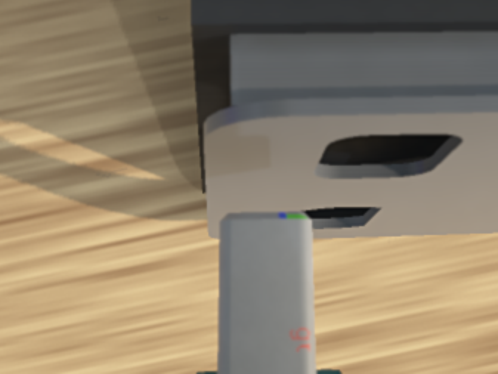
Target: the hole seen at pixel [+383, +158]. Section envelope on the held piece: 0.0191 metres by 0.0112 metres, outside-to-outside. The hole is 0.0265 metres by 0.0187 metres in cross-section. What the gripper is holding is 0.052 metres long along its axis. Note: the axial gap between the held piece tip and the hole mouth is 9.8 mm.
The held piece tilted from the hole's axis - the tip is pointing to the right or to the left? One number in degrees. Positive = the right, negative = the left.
+2
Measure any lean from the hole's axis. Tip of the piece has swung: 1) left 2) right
2
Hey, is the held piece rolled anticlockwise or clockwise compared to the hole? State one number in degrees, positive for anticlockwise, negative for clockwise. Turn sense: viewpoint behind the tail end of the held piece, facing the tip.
+4
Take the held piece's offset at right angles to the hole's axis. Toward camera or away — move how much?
9.4 mm away from the camera.
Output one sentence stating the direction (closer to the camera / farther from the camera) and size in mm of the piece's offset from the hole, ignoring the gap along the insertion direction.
The piece is 9.4 mm closer to the camera.
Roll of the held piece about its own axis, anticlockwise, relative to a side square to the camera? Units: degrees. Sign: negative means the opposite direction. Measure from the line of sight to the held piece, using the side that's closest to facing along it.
+1
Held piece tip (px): [266, 222]
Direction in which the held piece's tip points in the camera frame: [-0.02, -0.92, 0.38]
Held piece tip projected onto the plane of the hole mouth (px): [264, 149]
